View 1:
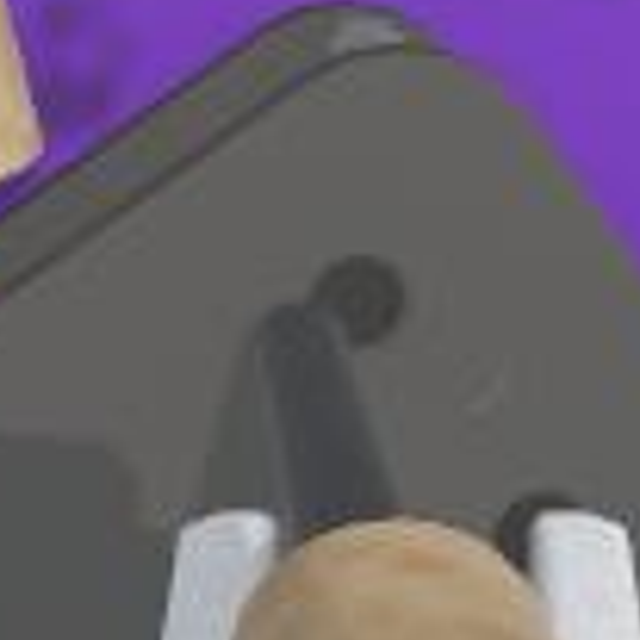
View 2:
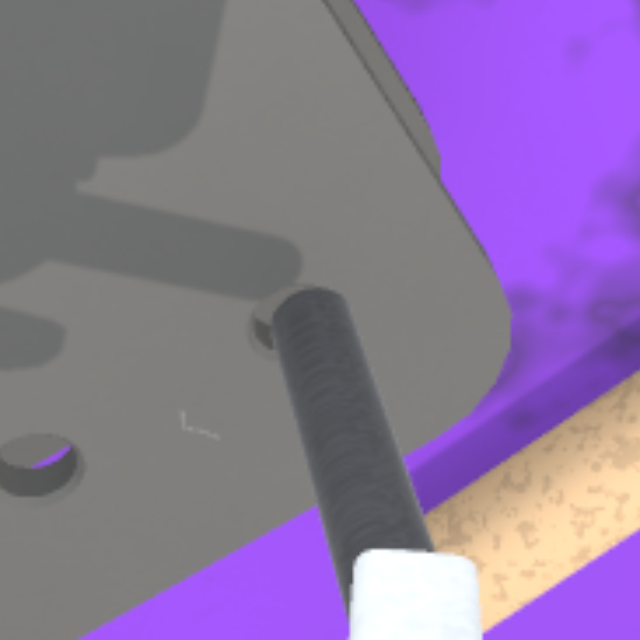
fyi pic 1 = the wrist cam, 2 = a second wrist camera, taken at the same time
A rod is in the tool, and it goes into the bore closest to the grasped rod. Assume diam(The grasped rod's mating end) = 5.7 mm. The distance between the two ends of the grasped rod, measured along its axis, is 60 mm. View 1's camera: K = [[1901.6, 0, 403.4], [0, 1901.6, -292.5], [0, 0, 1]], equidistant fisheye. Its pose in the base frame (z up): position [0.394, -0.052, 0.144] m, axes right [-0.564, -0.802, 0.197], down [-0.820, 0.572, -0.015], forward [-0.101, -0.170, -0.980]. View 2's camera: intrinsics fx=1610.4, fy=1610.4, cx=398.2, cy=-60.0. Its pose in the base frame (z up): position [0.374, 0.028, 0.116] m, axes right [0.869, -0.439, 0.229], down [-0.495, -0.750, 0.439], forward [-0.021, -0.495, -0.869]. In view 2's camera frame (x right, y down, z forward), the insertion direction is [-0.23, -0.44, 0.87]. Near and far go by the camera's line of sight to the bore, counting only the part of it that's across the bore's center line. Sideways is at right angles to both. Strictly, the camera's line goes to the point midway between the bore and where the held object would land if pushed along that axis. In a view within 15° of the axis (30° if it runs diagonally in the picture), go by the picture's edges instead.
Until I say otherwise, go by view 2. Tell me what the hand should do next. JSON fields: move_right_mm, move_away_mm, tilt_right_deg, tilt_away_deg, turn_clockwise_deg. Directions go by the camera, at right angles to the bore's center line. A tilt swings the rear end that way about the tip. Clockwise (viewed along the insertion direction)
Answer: {"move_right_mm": -1.1, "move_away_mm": 4.6, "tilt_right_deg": -1, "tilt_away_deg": 3, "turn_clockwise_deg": 0}
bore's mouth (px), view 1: (358, 307)
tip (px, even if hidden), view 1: (298, 340)
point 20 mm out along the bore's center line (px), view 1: (421, 409)
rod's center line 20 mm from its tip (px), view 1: (330, 457)
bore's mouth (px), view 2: (295, 324)
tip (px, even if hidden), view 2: (310, 318)
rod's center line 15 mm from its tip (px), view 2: (355, 465)
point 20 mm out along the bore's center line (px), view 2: (351, 532)
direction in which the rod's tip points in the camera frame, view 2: [-0.23, -0.38, 0.89]
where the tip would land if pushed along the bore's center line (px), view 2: (297, 272)
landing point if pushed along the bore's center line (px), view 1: (287, 316)
